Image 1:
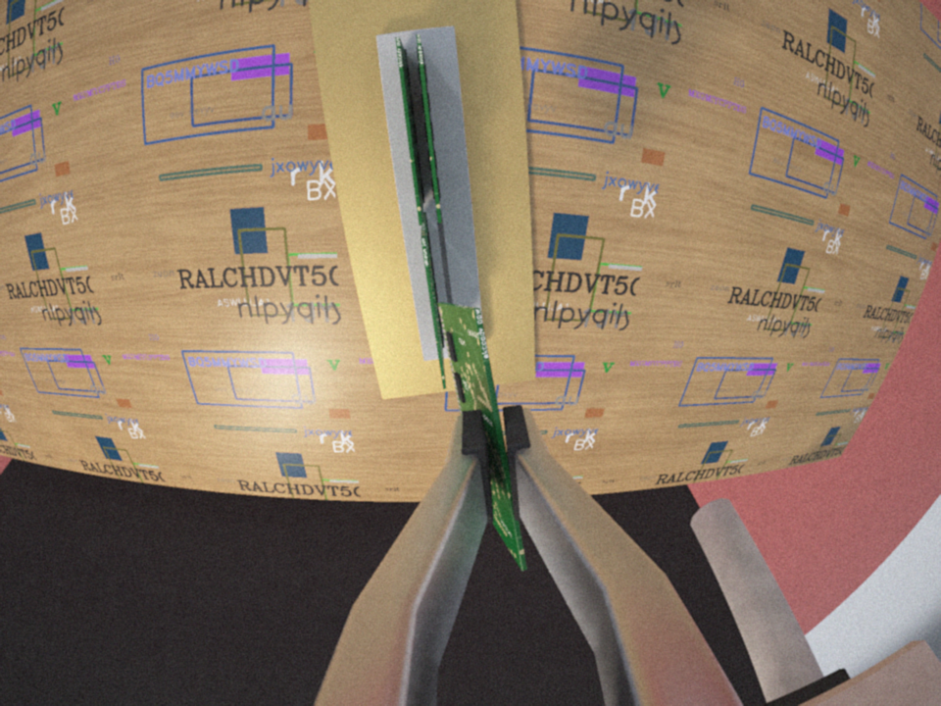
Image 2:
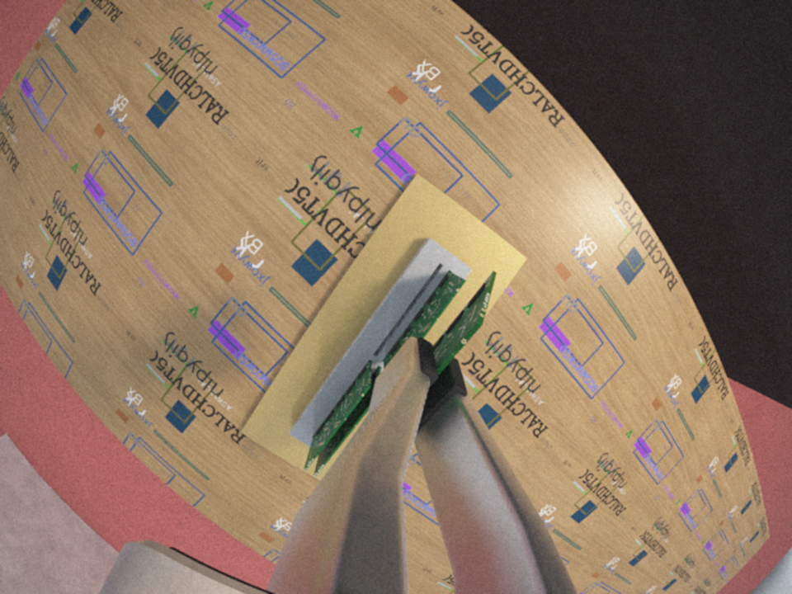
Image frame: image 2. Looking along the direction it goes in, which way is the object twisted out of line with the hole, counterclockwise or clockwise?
It's twisted 2° counterclockwise out of line.

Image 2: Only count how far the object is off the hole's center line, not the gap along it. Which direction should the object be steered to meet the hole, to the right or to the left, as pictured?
It should be steered to the left.

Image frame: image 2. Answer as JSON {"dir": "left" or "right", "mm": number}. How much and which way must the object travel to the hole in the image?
{"dir": "left", "mm": 6.4}

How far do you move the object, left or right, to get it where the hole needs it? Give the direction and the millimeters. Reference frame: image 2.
6.4 mm left

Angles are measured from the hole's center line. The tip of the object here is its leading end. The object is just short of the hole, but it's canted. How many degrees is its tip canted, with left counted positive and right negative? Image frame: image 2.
-22°

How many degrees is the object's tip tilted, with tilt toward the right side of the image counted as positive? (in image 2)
22°

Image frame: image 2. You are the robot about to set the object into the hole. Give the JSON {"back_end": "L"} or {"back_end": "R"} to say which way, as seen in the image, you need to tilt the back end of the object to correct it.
{"back_end": "R"}

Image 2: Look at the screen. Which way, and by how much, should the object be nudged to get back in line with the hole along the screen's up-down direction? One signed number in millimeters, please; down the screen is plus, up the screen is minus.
+7.7 mm

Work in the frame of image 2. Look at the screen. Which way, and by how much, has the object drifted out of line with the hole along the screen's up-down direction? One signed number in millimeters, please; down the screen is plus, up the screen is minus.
-7.7 mm

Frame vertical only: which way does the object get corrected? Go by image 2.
Toward the bottom

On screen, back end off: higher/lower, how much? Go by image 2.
Lower, 11°
